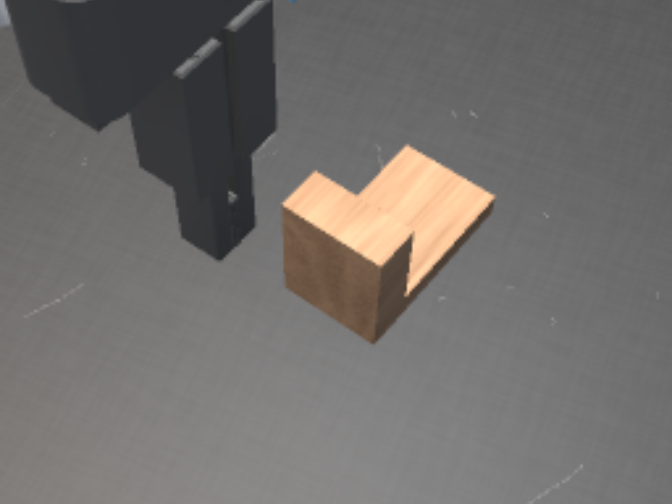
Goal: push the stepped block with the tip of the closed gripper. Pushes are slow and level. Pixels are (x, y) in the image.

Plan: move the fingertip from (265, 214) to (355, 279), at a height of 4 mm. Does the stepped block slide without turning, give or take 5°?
No
